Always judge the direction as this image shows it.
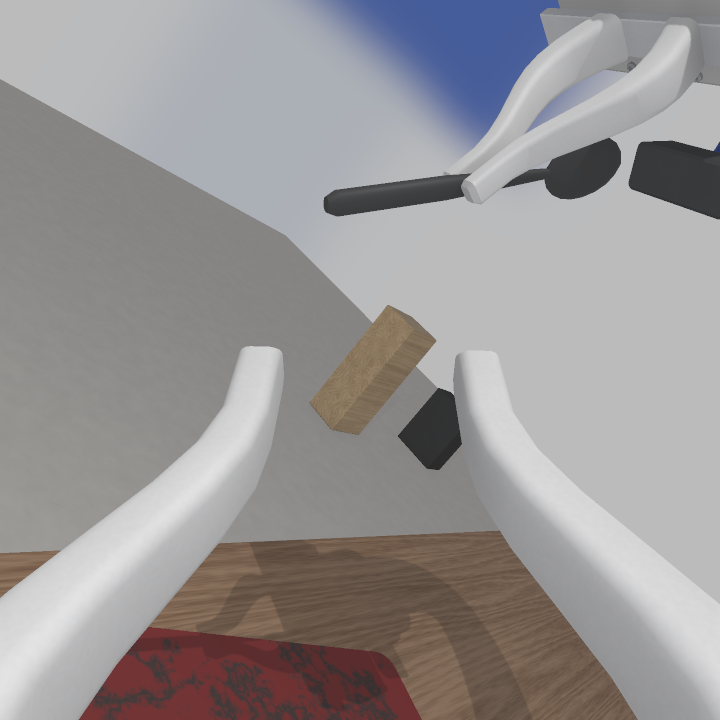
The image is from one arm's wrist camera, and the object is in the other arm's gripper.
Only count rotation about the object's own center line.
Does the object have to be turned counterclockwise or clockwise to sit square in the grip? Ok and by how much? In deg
9° counterclockwise
